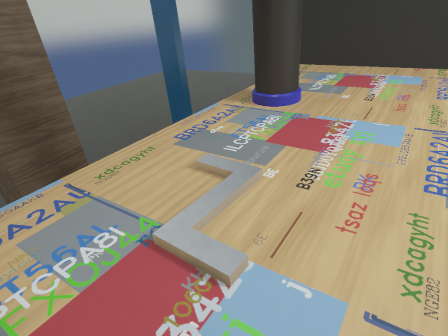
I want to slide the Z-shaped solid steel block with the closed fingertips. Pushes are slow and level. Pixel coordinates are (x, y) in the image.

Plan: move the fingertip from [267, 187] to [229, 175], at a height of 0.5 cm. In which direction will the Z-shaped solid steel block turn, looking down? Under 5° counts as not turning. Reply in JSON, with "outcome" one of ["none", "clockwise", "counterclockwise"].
{"outcome": "counterclockwise"}
